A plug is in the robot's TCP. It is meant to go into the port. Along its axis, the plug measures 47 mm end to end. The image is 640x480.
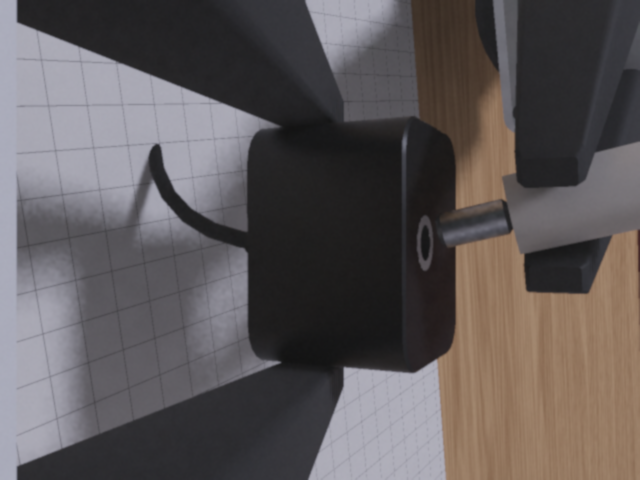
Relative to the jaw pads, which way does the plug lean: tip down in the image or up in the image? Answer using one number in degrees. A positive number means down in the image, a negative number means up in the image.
7.7

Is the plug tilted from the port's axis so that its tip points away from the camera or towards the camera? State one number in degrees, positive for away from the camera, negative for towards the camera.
-6.6

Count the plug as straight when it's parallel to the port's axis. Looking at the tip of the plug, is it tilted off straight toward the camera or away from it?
Toward

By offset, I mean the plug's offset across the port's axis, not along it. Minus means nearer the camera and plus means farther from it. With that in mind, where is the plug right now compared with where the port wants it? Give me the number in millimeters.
-1 mm

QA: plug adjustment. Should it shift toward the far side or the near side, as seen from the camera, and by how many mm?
Far side, 1 mm

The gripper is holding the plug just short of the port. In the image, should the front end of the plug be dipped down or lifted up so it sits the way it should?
up

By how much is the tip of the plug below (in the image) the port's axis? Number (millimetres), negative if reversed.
-2

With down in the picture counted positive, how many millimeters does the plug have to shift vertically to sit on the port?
2 mm
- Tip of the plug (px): [439, 231]
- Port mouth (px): [425, 242]
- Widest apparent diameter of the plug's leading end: 25 px
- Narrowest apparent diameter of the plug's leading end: 3 px
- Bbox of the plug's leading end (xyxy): [435, 219, 442, 243]
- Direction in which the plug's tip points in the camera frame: [-0.92, 0.22, 0.32]
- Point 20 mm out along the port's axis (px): [559, 243]
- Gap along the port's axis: 3 mm
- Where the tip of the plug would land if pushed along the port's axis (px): [422, 231]
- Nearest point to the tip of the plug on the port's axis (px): [441, 243]
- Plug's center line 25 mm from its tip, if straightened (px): [616, 230]
